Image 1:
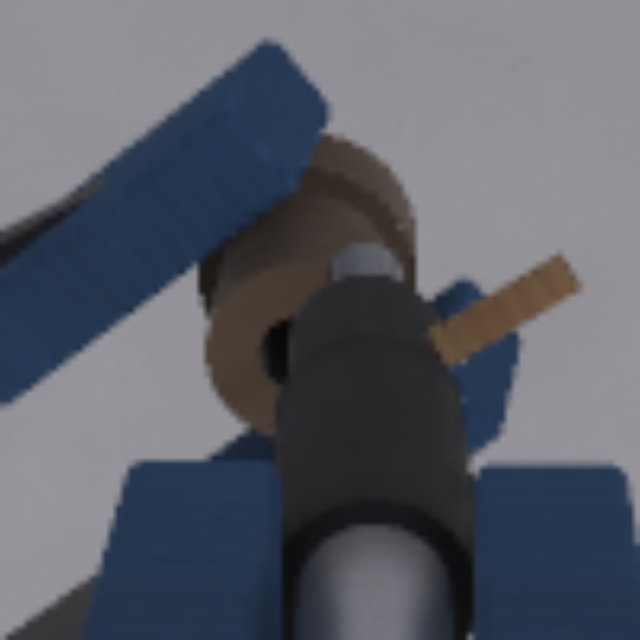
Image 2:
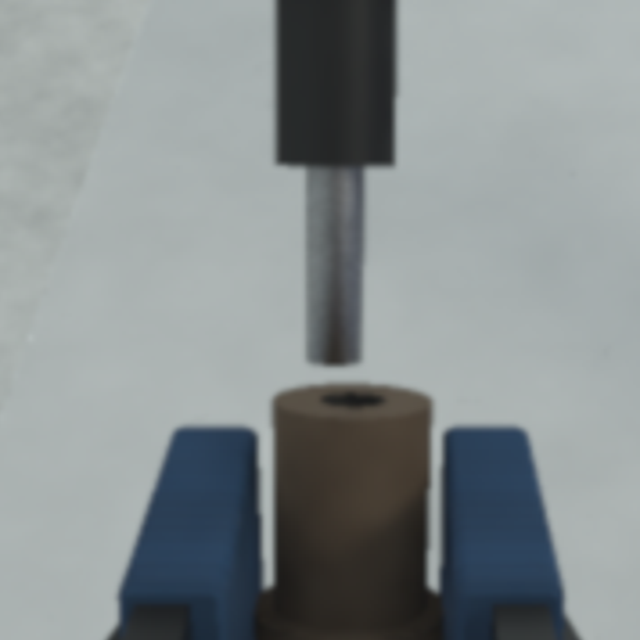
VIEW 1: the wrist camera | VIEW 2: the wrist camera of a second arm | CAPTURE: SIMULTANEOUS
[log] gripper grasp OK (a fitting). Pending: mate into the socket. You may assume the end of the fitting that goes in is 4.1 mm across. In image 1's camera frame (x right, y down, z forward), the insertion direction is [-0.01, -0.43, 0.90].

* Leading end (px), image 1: (365, 276)
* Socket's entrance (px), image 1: (298, 354)
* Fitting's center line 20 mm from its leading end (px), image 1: (368, 388)
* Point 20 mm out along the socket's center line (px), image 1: (284, 481)
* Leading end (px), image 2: (334, 361)
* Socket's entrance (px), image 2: (352, 399)
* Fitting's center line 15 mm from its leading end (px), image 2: (335, 146)
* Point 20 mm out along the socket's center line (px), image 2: (356, 93)
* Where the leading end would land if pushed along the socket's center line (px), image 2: (333, 380)
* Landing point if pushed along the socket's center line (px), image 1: (366, 269)
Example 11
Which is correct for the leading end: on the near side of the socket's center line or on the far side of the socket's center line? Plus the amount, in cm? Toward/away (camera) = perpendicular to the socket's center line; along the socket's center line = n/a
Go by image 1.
0.55 cm to the near side
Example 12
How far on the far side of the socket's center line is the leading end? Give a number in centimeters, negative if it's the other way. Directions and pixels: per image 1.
-0.55
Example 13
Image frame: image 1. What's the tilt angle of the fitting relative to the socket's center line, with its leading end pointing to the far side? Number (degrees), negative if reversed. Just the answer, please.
+1
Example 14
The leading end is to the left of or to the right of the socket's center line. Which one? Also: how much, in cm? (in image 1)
0.35 cm right
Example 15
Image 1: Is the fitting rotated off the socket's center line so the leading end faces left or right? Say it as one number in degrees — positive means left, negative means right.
+1
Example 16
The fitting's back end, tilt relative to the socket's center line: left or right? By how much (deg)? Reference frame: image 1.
1° right
